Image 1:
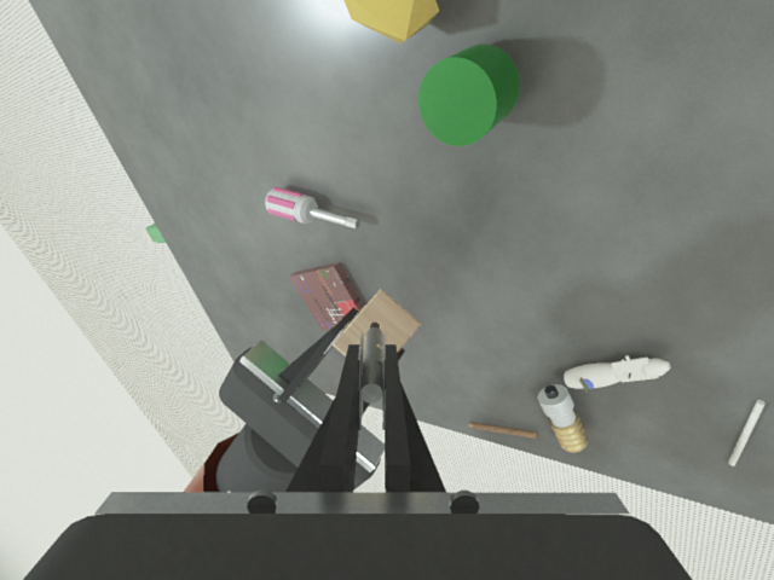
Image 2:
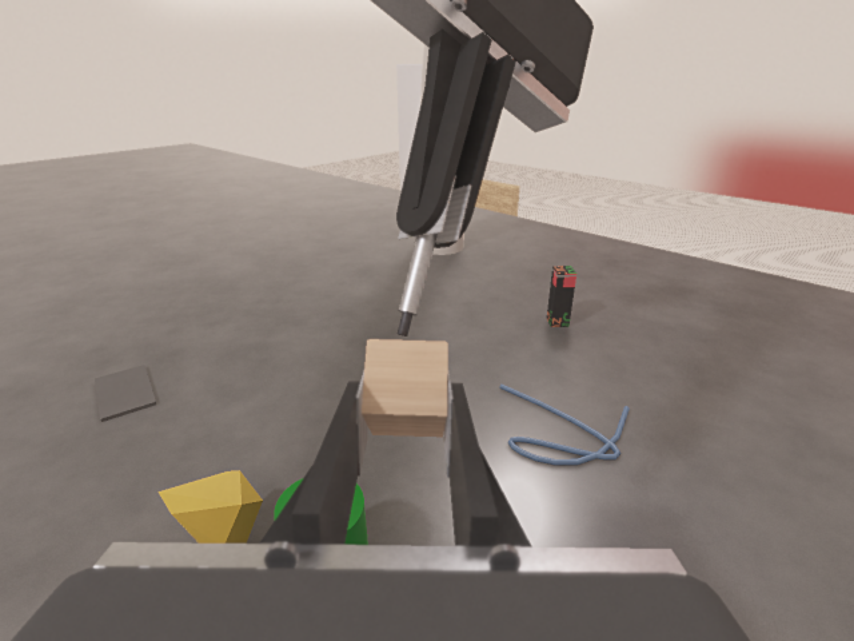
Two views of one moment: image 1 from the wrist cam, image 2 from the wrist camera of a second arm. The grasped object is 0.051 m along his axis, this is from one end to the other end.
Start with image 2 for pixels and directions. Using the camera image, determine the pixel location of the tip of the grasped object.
(402,335)

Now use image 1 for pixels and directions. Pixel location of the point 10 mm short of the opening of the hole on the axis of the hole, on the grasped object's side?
(374,327)

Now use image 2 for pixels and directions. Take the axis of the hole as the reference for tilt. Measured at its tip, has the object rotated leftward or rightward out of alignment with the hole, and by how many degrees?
Leftward, 11°

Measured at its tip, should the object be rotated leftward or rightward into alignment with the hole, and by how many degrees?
Rightward, 11°

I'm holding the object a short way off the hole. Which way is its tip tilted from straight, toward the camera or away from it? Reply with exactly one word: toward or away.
away

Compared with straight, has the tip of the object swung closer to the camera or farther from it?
farther

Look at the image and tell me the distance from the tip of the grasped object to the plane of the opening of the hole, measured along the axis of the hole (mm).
8 mm

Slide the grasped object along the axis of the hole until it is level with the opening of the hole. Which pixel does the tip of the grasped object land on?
(400,359)

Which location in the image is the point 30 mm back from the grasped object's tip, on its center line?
(424,247)

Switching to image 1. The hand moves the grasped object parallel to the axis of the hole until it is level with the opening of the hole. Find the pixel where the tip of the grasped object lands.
(375,326)

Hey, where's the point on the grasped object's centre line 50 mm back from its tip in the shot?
(371,392)

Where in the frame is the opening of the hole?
(375,326)

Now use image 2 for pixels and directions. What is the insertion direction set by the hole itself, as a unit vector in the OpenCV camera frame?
[-0.03, 0.92, -0.40]

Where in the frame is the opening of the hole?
(400,359)

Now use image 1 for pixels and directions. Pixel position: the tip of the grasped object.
(374,327)

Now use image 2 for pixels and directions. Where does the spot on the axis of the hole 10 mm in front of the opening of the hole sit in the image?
(402,329)

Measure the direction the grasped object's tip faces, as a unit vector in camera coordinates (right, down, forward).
[-0.24, 0.96, -0.14]
